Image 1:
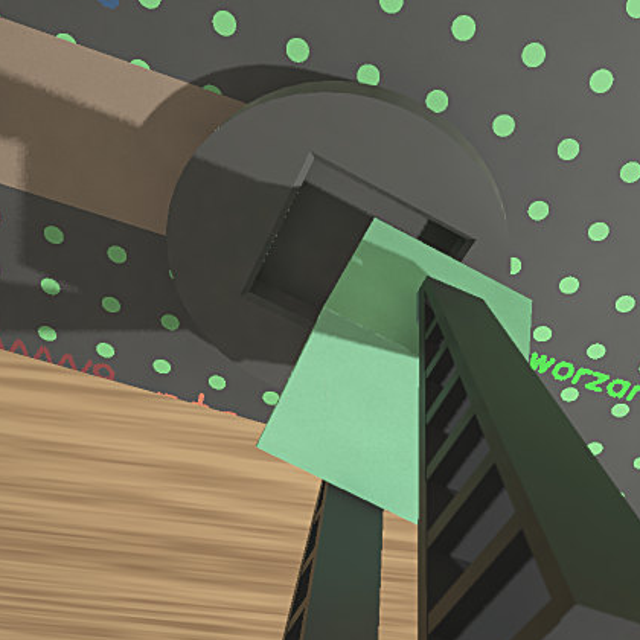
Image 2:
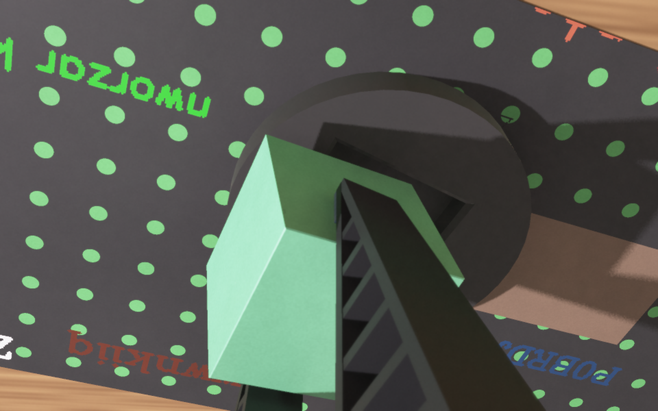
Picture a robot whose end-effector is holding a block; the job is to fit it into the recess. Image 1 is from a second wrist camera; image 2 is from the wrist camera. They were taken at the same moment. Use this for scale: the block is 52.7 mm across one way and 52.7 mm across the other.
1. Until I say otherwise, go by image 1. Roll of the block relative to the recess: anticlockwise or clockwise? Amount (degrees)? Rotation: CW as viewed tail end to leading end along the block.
Anticlockwise, 3°
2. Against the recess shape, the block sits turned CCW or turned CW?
CCW
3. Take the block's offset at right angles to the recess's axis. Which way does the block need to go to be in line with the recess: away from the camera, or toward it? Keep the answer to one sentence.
It needs to go toward the camera.
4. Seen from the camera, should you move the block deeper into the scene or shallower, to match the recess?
Shallower
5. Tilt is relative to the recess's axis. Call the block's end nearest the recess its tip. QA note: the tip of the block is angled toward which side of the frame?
Right
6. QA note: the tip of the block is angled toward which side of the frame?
Right
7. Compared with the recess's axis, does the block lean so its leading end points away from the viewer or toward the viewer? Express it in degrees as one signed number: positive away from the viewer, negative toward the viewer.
-2
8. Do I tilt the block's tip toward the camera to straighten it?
No.
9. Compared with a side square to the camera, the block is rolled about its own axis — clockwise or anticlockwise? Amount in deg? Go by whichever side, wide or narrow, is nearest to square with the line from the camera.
Clockwise, 11°
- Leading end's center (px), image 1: [416, 322]
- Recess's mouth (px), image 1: [353, 269]
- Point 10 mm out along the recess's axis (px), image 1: [350, 284]
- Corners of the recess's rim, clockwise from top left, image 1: [313, 159], [467, 241], [387, 360], [247, 294]
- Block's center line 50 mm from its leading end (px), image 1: [380, 429]
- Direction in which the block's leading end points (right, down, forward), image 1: [0.19, -0.52, 0.84]
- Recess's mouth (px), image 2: [365, 231]
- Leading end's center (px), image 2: [308, 224]
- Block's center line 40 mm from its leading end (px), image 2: [329, 303]
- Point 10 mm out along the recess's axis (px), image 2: [367, 248]
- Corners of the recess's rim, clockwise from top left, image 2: [337, 144], [466, 206], [387, 303], [267, 255]
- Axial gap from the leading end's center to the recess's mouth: 12.1 mm
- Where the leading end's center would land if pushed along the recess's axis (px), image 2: [308, 204]
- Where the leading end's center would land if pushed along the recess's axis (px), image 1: [417, 302]
